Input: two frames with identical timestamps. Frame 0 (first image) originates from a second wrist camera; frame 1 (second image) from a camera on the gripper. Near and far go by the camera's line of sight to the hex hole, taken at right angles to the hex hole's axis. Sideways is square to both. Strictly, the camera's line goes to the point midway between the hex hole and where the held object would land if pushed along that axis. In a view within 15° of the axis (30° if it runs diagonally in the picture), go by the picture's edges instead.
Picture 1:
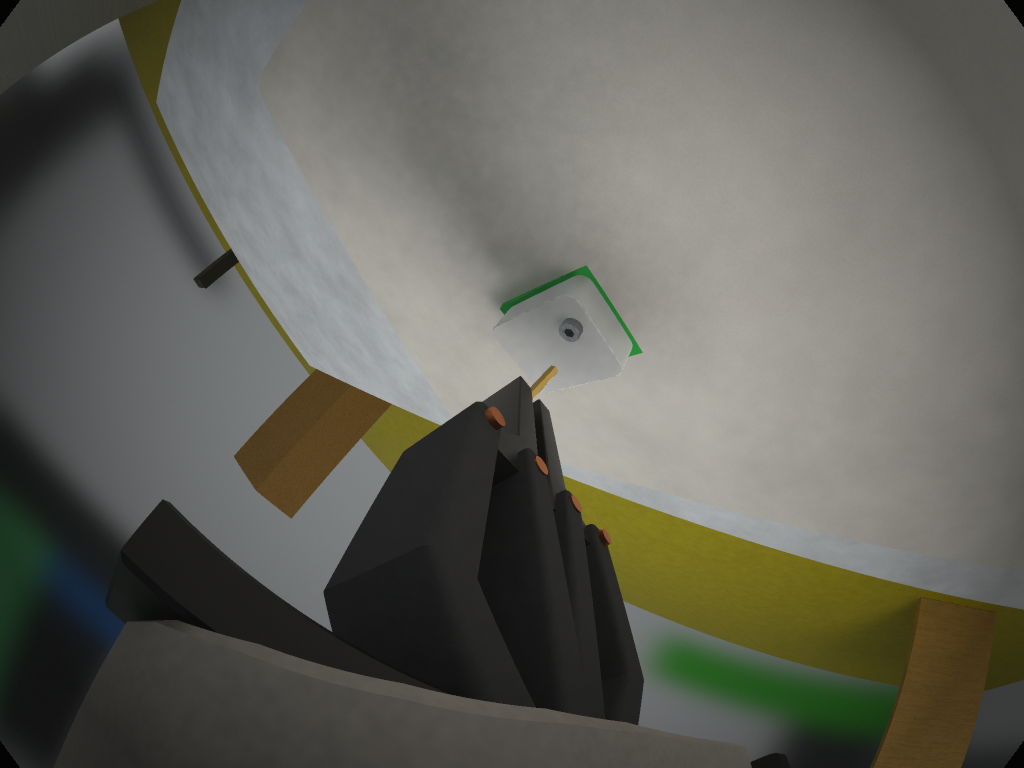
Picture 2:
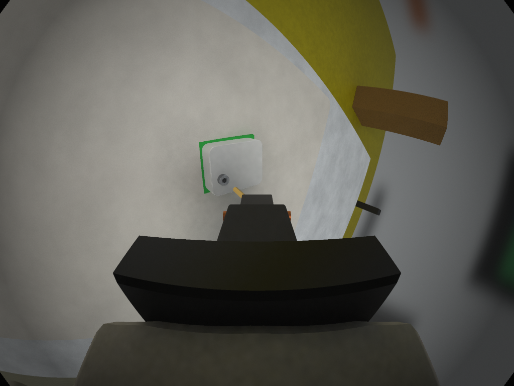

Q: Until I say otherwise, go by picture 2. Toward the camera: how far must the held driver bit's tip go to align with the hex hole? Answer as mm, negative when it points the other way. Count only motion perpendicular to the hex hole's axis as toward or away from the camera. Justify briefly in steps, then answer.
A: Picture 2: tip at (234, 188), hex hole at (224, 180)
Picture 1: tip at (554, 369), hex hole at (568, 333)
Let g be the gap along the axis, d the offset away from picture 2's camera, and s the offset downward in picture 2
s ≈ 0.9 mm
In picture 2 it looks 9.6 mm out along the axis: 0.55 g + 0.84 d = 9.6
In picture 1 it looks 2.7 mm across the axis (right is positive): -0.94 d - 0.33 s = 2.7
Solving: g = 22.3 mm, d = -3.2 mm
Final answer: -3.2
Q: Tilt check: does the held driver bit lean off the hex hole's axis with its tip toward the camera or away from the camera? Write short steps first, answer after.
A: Tip at (234, 188)
10 mm back along its center line: (242, 195)
If it were straight, that would be at (241, 193)
The difference has a component of 1.1 px away from the camera
At about 1.09 px/mm, that's 1.1 / 1.09 = 1.0 mm
Its tail end leans asin(1.0 / 10) = 6° that way, so its tip points toward the camera
Final answer: Toward
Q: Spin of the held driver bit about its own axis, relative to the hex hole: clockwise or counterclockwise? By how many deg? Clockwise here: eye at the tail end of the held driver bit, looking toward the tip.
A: Unclear from this view: probably between 16° clockwise and 17° counterclockwise. I'd look again from closer, or from another side.
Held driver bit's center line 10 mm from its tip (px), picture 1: (540, 384)
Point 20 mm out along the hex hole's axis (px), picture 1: (548, 364)
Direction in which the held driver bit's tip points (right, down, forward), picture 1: [0.56, -0.55, 0.62]
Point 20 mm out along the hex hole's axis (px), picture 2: (236, 188)
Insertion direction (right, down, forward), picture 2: [-0.59, -0.35, 0.73]
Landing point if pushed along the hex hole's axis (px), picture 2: (221, 179)
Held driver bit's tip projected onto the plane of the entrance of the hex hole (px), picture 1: (575, 334)
